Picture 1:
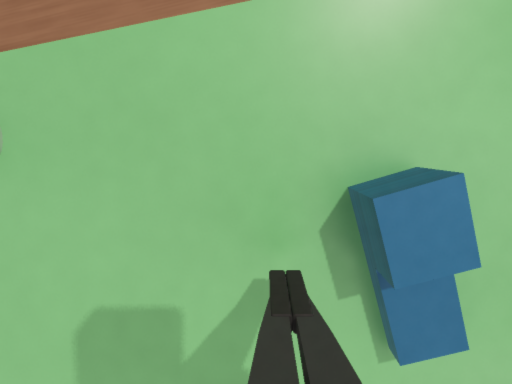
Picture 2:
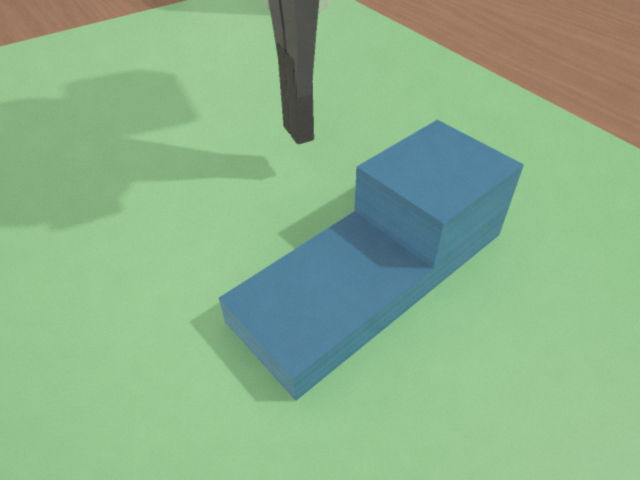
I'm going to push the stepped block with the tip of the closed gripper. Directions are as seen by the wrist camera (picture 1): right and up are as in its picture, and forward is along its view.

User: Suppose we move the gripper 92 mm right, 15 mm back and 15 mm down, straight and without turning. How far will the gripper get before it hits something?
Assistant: All the way

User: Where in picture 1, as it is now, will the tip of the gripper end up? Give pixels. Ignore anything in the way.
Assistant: [481, 318]

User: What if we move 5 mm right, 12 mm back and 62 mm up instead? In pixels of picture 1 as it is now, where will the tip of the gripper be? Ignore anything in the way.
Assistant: [298, 157]

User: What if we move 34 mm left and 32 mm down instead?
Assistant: [222, 338]
